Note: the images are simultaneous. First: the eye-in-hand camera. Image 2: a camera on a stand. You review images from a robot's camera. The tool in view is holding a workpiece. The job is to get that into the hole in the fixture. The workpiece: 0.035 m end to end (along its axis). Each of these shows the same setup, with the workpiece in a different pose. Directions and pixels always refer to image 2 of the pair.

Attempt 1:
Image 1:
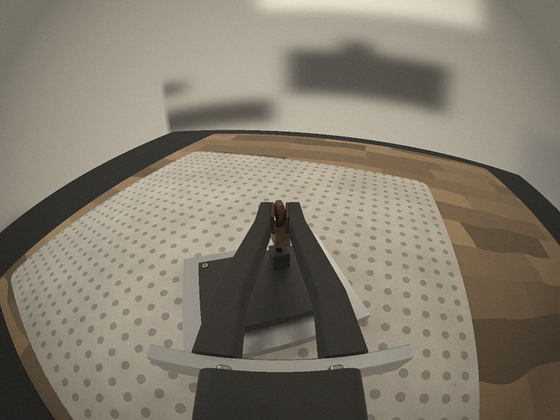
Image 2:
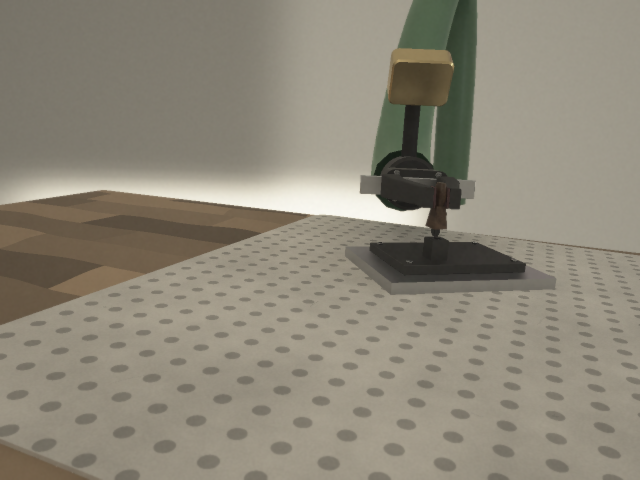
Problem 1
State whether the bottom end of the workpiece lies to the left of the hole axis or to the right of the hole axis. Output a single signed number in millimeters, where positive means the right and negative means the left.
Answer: -1
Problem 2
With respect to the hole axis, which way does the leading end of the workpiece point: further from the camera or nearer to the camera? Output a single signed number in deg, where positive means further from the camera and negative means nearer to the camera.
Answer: -1
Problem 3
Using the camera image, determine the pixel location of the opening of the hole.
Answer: (436, 238)
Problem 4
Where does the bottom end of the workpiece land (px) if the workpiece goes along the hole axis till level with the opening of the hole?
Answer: (434, 238)

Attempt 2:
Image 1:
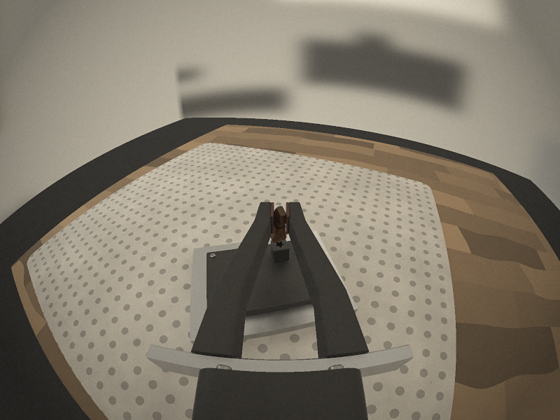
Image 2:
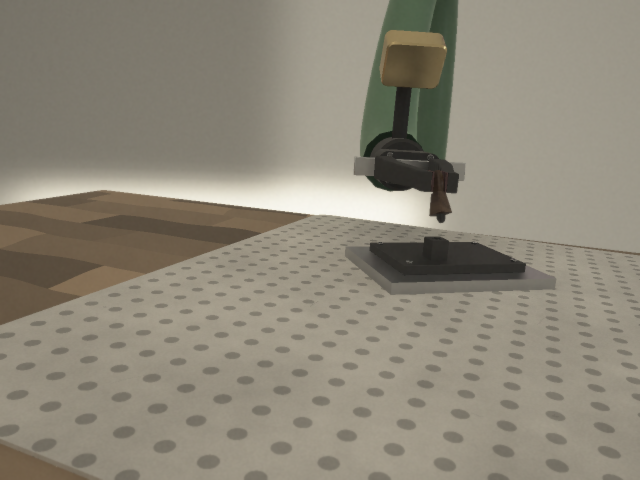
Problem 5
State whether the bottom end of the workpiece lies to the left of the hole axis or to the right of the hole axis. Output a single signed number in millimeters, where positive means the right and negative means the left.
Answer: 2
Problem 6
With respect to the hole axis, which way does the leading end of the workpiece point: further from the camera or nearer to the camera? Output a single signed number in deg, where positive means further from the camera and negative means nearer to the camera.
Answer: -21
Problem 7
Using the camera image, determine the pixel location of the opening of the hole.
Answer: (436, 238)
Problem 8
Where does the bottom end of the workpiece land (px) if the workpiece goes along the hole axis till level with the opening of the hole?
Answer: (439, 237)

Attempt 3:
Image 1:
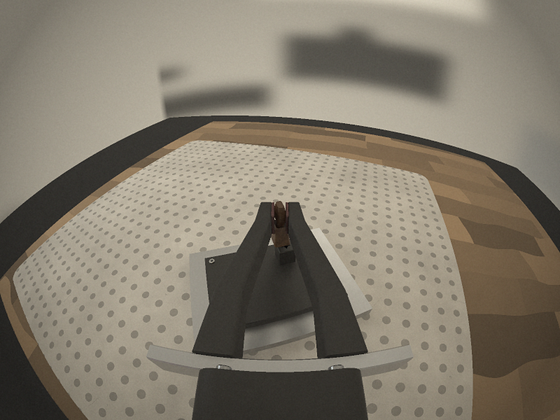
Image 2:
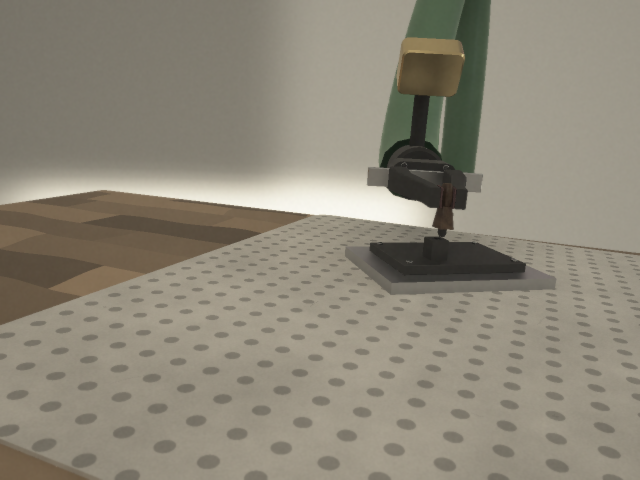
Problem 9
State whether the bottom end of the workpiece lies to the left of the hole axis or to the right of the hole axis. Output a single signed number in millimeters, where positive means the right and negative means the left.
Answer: 3
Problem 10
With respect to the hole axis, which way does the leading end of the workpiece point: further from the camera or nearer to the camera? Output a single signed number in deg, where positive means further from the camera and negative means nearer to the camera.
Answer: -2
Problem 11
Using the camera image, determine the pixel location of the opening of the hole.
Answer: (436, 238)
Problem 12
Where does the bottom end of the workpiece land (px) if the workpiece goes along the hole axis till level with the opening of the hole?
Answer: (441, 238)

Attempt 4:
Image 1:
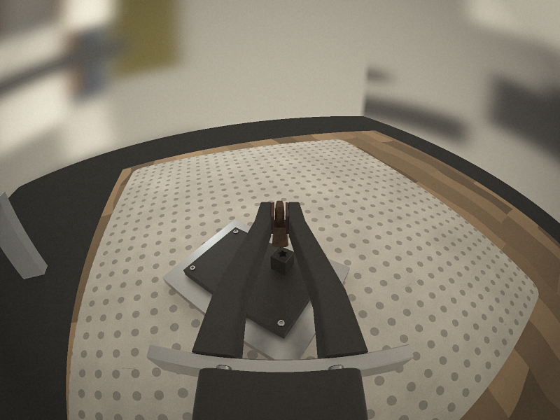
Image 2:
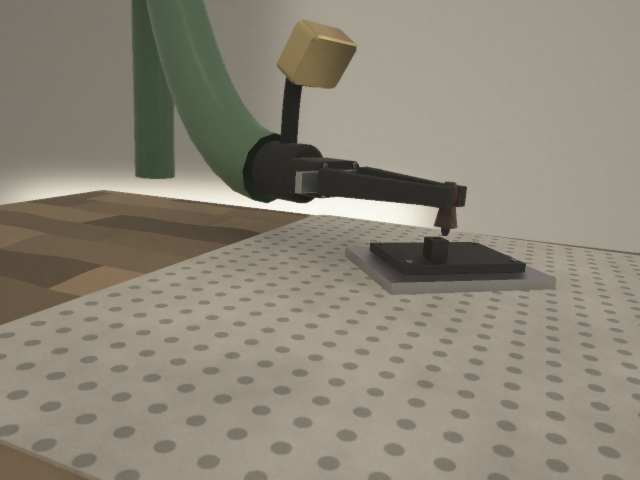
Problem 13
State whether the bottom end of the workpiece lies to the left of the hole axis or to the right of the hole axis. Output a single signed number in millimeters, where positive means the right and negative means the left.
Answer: 5
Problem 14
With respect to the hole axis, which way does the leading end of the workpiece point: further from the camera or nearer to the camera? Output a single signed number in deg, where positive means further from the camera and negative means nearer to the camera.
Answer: -1
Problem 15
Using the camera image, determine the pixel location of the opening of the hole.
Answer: (436, 238)
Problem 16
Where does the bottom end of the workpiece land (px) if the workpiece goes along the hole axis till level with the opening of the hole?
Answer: (444, 239)

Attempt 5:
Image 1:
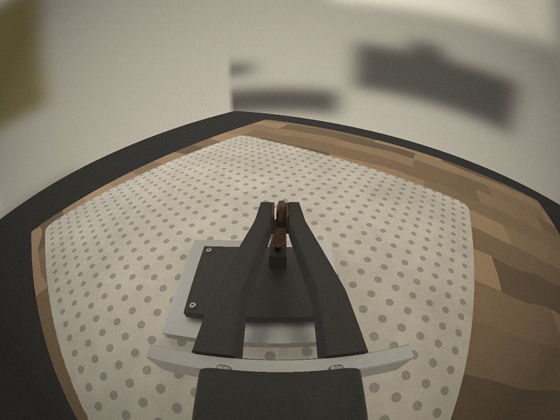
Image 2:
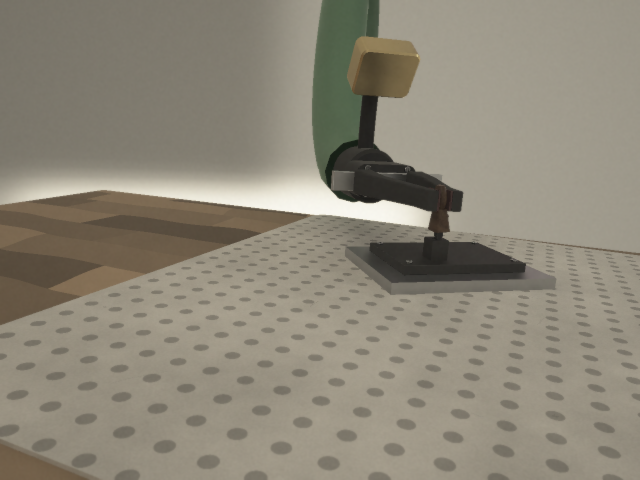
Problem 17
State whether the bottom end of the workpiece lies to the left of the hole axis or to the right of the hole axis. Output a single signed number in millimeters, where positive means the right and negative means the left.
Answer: 1
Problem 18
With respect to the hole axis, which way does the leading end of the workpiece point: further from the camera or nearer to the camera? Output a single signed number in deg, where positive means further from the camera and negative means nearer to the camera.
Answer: 2
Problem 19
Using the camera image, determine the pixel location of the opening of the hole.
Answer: (436, 238)
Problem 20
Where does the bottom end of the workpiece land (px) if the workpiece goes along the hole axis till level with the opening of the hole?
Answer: (438, 239)
